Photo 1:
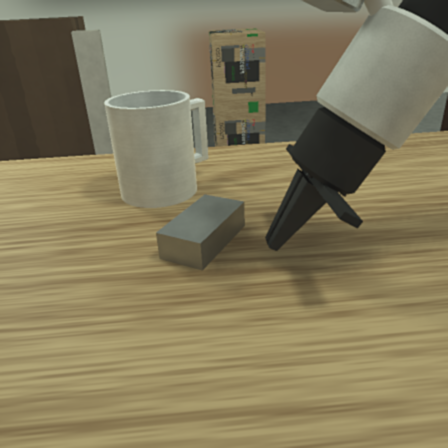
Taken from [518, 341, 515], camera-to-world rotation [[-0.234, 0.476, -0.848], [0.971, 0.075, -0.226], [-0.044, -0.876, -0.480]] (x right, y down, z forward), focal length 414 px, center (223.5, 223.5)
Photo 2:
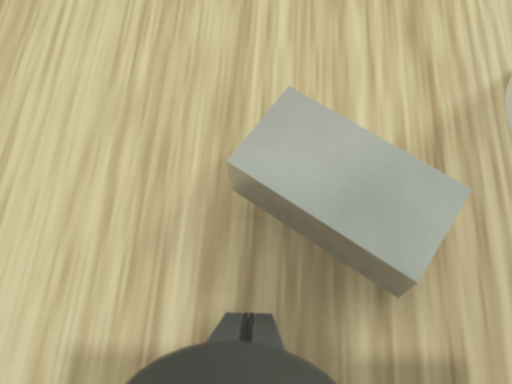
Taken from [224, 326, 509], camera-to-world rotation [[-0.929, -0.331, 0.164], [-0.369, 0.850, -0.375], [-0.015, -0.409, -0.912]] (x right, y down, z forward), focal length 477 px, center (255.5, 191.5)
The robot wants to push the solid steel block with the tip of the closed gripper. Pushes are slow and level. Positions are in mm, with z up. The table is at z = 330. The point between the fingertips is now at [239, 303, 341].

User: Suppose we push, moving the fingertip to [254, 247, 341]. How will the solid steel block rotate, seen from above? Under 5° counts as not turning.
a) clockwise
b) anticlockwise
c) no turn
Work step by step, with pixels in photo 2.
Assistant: The push goes from [248, 322] to [266, 170].
In photo 2, it goes mostly up.
The center of mass is at [342, 189].
The push's line passes left of the center of mass.
Pushing up, left of the center of mass, turns it clockwise.
Answer: a

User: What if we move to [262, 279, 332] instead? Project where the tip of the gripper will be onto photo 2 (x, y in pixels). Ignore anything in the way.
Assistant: [217, 245]
